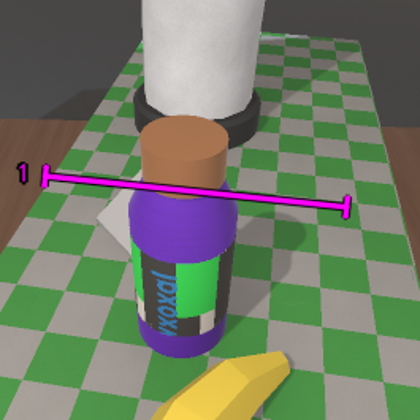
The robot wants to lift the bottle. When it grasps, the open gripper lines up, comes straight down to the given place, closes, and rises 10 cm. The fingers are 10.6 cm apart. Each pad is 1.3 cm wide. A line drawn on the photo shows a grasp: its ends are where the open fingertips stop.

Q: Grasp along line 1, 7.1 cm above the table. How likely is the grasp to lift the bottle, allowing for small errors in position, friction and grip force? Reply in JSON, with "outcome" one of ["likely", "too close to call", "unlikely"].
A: {"outcome": "likely"}
